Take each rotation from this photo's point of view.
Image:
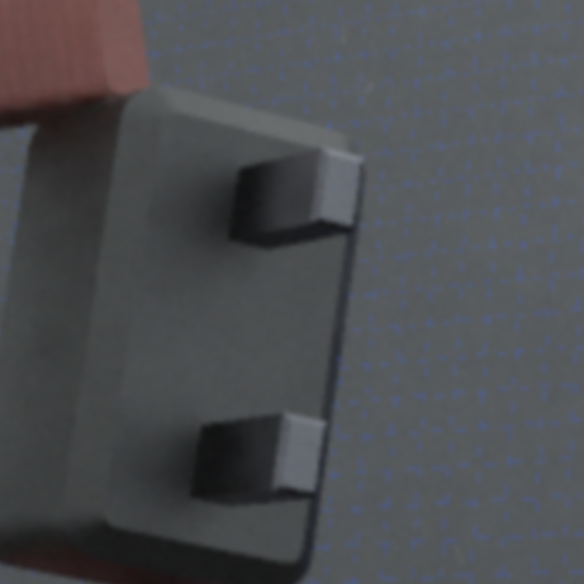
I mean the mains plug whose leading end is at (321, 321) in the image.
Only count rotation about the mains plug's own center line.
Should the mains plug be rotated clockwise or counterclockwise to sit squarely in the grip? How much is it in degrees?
Counterclockwise, 18°
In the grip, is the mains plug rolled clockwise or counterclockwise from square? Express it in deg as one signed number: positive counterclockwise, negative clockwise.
-18
